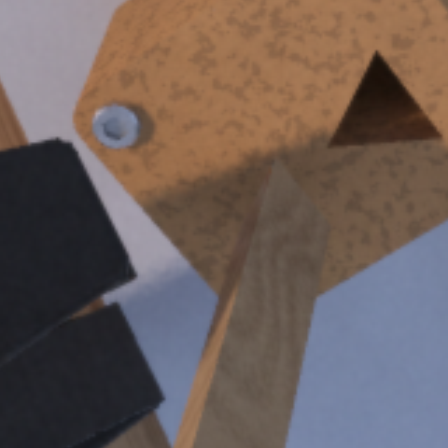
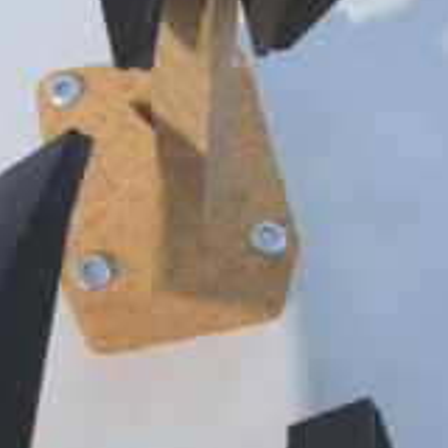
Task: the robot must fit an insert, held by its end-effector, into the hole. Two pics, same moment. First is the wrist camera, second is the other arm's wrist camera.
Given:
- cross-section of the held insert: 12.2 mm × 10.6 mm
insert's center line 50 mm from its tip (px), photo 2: (197, 53)
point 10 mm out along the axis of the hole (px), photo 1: (383, 146)
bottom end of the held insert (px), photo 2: (195, 183)
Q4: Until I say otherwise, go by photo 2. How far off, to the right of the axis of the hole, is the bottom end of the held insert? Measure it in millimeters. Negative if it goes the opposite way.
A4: 5
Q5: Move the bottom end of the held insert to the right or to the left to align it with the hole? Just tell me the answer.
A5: left
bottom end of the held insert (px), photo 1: (282, 202)
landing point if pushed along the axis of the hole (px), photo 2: (195, 191)
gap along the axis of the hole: 3 mm
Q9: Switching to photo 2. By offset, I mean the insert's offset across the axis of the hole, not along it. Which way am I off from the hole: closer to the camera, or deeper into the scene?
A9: Closer to the camera.
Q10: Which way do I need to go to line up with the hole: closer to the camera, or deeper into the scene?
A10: Deeper into the scene.
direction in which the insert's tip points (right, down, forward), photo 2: [0.00, 0.39, 0.92]
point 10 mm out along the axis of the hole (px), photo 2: (166, 86)
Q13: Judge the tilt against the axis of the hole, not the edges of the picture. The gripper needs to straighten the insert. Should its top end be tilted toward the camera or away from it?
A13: away
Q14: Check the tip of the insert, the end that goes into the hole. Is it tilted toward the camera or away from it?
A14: Away from it
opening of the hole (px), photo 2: (168, 113)
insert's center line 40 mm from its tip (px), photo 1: (232, 390)
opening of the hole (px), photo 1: (382, 112)
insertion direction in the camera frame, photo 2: [0.01, 0.49, 0.87]
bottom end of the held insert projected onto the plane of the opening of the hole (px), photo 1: (283, 191)
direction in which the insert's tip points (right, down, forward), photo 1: [0.20, -0.53, 0.82]
